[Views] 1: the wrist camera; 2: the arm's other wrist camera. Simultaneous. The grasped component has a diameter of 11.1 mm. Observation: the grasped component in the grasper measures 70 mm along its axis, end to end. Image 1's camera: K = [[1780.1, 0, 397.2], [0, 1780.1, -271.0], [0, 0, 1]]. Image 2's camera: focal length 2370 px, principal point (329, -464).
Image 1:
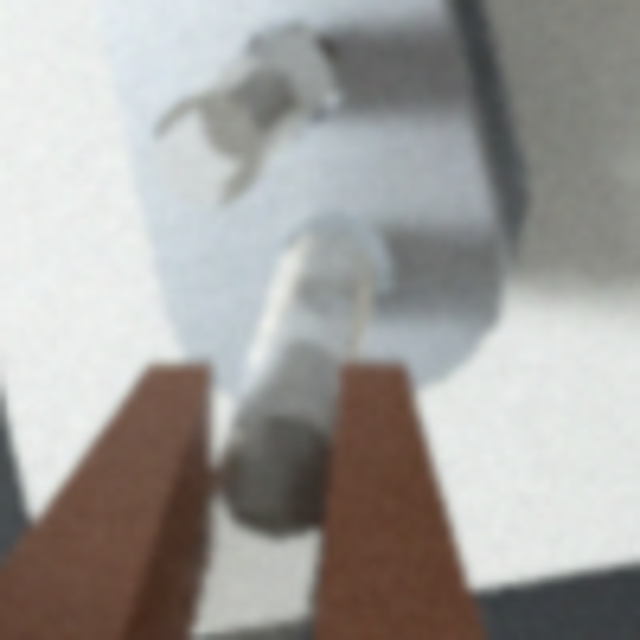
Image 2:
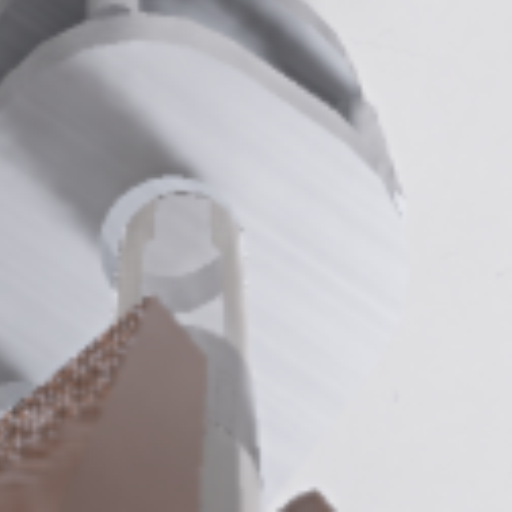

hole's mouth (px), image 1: (336, 266)
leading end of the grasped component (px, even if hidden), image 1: (329, 273)
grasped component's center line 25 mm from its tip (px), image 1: (308, 355)
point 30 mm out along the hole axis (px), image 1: (281, 353)
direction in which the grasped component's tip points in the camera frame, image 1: [0.05, -0.04, 1.00]
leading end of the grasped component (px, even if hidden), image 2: (181, 250)
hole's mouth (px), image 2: (170, 245)
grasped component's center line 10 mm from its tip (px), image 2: (181, 287)
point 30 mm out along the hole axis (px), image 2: (182, 409)
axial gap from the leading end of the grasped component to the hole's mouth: 0.7 mm
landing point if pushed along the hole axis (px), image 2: (181, 247)
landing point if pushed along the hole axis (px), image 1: (330, 271)
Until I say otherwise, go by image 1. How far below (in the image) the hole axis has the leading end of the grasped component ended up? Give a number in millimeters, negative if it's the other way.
0.6
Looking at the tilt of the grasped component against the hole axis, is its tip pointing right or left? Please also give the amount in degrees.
6° left
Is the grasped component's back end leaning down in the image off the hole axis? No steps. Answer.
yes
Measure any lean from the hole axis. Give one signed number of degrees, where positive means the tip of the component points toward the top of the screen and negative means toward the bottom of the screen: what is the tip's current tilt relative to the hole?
2
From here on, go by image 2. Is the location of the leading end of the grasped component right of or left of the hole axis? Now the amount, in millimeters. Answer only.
0.9 mm right
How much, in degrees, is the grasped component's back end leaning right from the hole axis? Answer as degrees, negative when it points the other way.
-2
